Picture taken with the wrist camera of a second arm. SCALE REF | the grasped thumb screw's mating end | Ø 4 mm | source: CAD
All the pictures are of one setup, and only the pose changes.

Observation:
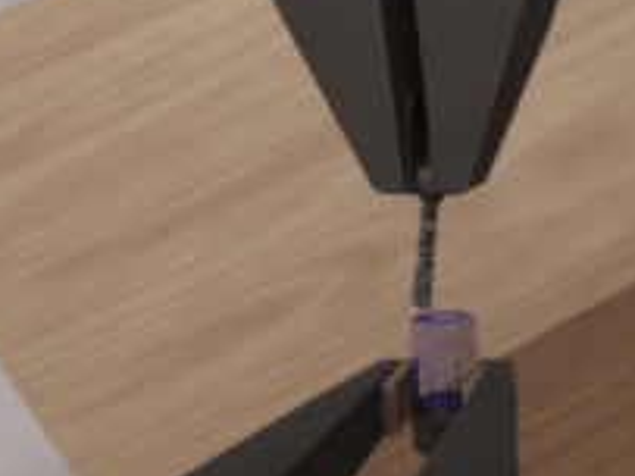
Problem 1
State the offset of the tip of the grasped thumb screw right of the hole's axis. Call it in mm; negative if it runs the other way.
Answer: -3.8

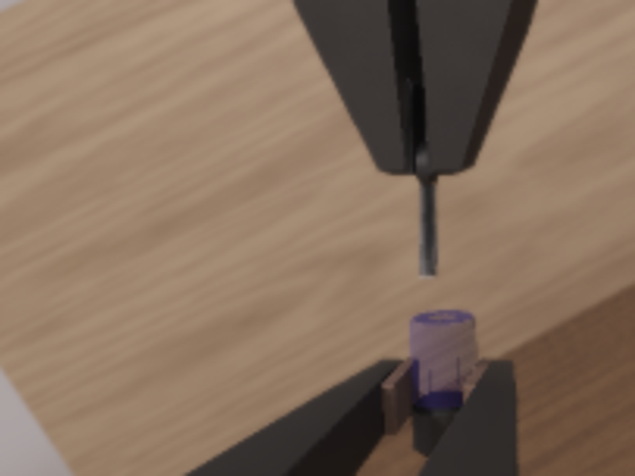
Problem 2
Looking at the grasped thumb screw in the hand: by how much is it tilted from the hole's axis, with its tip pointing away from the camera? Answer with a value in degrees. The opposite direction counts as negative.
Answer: 1
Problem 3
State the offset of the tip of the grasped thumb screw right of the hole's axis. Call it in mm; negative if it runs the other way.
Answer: -2.5

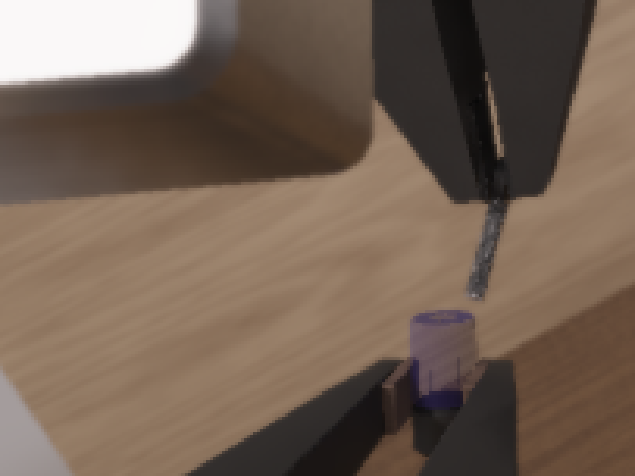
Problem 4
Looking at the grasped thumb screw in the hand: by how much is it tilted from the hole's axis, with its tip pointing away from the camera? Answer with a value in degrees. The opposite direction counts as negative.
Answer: -19
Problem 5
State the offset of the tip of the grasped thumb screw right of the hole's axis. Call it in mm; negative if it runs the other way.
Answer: 5.4

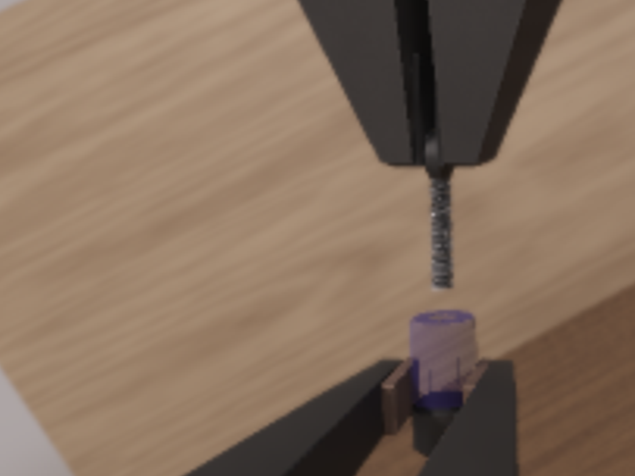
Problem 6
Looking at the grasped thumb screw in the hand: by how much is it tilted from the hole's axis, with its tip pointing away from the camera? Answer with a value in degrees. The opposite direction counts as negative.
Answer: 0
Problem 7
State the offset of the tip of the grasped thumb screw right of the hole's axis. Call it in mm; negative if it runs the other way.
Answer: 0.0

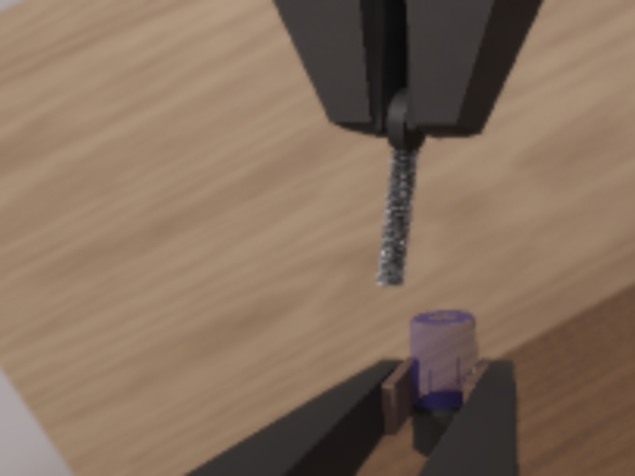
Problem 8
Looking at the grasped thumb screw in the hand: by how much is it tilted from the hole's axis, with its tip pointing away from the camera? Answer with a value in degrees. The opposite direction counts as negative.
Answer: 4
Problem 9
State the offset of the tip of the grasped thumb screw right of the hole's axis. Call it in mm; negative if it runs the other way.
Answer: -7.9

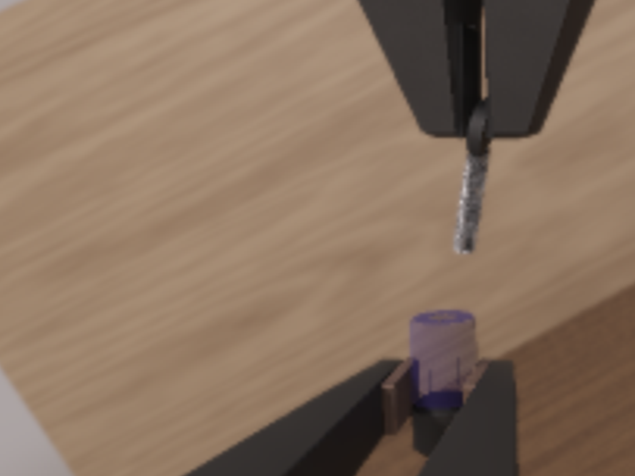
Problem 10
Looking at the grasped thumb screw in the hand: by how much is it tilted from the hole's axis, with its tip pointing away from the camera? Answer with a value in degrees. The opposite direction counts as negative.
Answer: 19
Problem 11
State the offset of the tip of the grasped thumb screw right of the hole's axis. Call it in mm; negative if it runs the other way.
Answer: 3.7

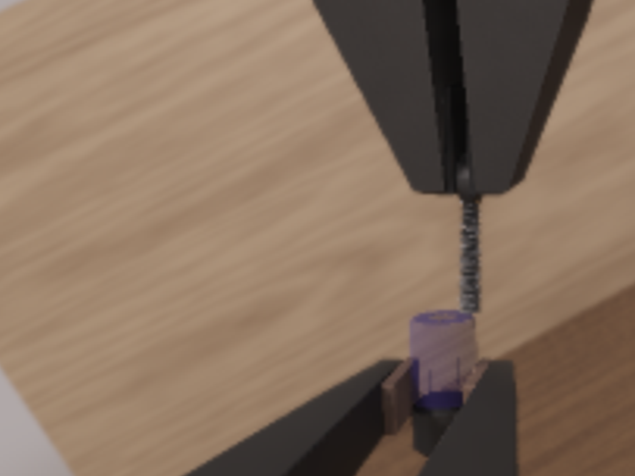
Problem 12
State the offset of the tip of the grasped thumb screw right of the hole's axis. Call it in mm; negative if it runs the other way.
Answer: 4.6
